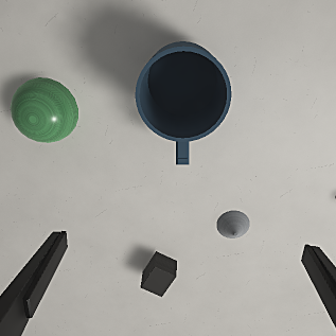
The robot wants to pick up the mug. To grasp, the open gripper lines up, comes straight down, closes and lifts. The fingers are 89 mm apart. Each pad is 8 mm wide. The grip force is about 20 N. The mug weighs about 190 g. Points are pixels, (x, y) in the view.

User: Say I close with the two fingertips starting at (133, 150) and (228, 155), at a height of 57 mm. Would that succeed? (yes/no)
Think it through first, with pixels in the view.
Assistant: Way in: clear.
The fingers overlap it by 9 mm from their tips.
Width at the pads: 11 mm
Once gripped, the pads press on it head-on.
Weight: about 190 g
Center of mass: (182, 93), 52 mm horizontally from the middle of where it's gripped
The pads can hold that.
Answer: yes
